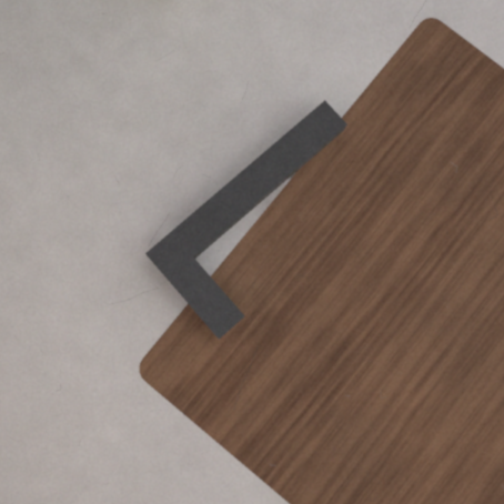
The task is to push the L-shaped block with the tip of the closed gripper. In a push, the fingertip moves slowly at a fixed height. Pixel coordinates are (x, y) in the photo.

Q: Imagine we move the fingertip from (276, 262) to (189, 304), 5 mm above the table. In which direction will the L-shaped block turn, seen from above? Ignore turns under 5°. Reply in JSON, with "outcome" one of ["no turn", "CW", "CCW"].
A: {"outcome": "CW"}
